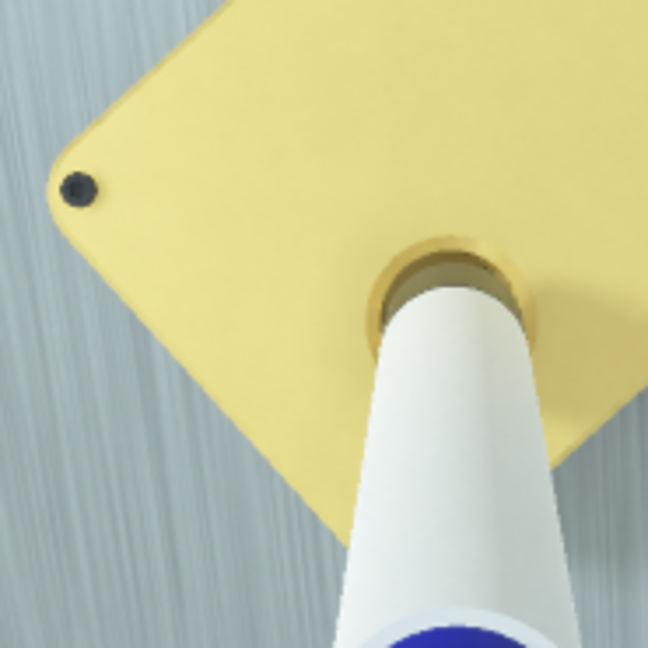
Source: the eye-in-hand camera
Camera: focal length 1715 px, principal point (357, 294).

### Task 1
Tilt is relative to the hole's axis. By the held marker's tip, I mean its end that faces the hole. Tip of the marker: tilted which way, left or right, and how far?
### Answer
3° to the right
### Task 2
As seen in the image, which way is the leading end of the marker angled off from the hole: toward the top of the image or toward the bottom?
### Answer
top
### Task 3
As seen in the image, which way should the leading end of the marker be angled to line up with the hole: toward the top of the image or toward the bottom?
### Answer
bottom
